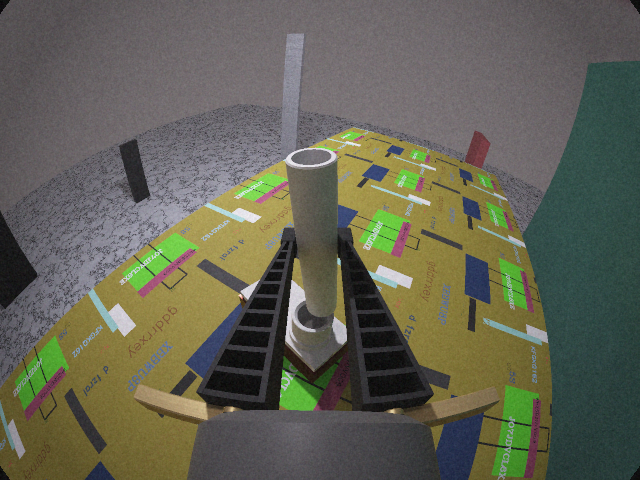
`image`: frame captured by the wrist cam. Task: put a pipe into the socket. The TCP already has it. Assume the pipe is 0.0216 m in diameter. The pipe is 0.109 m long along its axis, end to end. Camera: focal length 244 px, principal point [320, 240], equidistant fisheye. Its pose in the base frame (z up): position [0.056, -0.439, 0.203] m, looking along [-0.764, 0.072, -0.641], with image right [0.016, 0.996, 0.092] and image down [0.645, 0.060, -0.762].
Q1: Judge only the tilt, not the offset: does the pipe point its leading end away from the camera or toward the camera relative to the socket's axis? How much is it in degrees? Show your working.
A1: If it were straight, the pipe would be seen about 35° from end-on
It's seen about 32° from end-on
Its tail end leans 35 - 32 = 3° toward the camera, so its leading end points away from the camera
So: Away, 3 deg

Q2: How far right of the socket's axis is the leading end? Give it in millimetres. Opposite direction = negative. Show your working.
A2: Leading end at [321, 304], socket at [313, 314]
Gap along the axis ≈ 2.6 mm
Pushed straight in, it lands at [321, 306]
Its miss has a component of 7.0 px right
Scale that way ≈ 1.4 px/mm
Offset = 7.0 / 1.4 = 5.0 mm
So: 5.0

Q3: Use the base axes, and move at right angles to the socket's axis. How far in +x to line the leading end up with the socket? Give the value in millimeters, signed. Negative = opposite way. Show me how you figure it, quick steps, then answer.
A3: Move right ≈ -5.0 mm, along [0.13, 0.99, 0.00]
Move away from the camera ≈ -7.8 mm, along [-0.99, 0.13, 0.00]
x: -5.0 × 0.13 + -7.8 × -0.99 = 7.1 mm
So: 7.1

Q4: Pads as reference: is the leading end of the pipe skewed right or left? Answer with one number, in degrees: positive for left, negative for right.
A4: -2

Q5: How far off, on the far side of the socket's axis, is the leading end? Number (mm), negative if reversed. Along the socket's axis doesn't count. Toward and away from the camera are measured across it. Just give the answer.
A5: 7.8

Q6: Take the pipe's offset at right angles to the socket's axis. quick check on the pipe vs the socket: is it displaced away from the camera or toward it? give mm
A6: away from the camera, 7.8 mm

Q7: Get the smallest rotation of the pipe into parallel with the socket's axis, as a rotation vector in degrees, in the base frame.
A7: [-8, -3, 0]

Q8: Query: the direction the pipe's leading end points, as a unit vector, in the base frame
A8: [-0.05, 0.14, -0.99]

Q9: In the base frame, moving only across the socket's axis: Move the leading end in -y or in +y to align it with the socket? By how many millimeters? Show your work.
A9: Move right ≈ -5.0 mm, along [0.13, 0.99, 0.00]
Move away from the camera ≈ -7.8 mm, along [-0.99, 0.13, 0.00]
y: -5.0 × 0.99 + -7.8 × 0.13 = -6.0 mm
So: -y, 6.0 mm

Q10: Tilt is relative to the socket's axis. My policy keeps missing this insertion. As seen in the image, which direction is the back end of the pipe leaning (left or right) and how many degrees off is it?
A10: Left, 7 degrees

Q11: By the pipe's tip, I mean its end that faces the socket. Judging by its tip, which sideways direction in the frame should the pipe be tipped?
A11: Left

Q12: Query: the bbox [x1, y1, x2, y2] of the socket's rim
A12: [297, 301, 328, 327]

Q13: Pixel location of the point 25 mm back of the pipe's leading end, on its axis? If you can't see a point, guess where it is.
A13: [320, 283]
